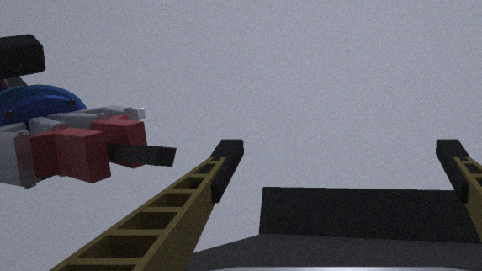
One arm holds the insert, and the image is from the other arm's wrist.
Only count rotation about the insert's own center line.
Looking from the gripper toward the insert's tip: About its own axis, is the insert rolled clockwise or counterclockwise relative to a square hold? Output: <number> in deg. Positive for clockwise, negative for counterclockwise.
-24
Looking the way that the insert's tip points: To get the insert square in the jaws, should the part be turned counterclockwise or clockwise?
clockwise
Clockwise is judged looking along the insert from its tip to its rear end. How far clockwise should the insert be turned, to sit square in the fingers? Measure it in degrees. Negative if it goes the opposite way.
-24
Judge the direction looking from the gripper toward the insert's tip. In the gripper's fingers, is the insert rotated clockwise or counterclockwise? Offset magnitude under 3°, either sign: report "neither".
counterclockwise
